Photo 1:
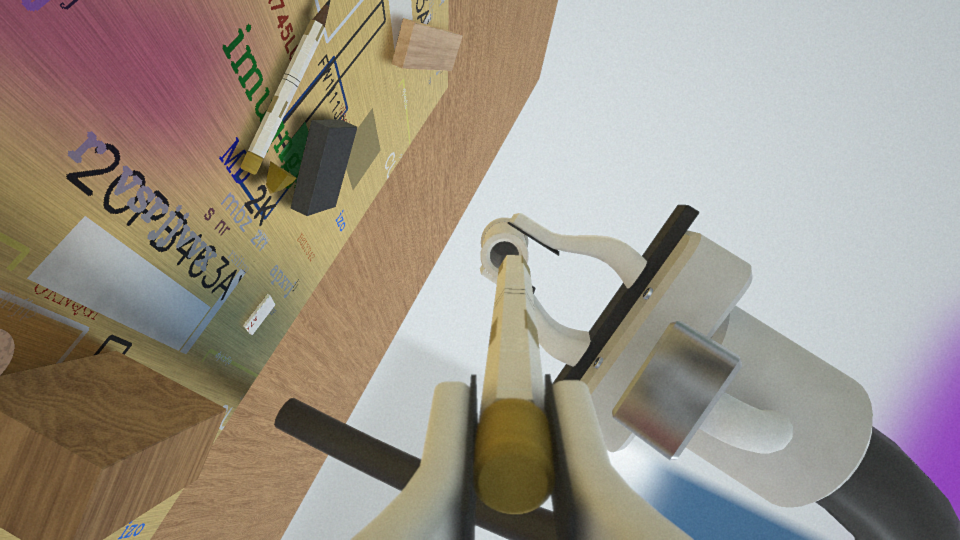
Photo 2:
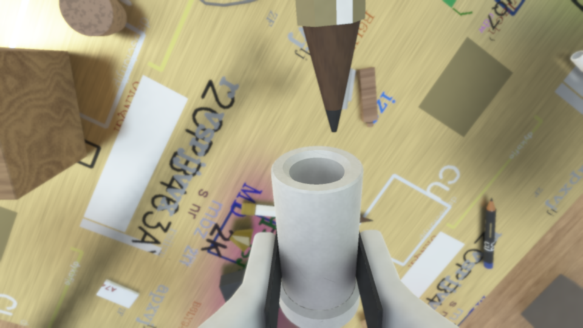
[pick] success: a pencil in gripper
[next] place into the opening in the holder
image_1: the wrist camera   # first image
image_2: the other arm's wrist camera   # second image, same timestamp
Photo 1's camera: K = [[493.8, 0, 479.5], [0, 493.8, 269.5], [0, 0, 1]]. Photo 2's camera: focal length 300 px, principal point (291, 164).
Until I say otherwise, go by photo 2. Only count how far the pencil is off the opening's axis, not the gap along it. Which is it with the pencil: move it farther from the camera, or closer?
Move it farther from the camera, 2.1 mm.
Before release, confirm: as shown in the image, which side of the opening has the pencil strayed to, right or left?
Right
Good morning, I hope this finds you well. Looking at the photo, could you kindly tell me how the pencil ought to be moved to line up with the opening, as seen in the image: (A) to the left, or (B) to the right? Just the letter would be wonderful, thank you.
A
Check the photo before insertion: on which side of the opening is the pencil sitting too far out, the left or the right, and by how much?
The right, 3.4 mm
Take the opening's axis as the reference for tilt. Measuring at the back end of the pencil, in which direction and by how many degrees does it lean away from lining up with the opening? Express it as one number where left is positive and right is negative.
+2°
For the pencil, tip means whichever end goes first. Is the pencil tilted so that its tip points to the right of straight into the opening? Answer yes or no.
yes
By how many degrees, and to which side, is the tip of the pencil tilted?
2° to the right
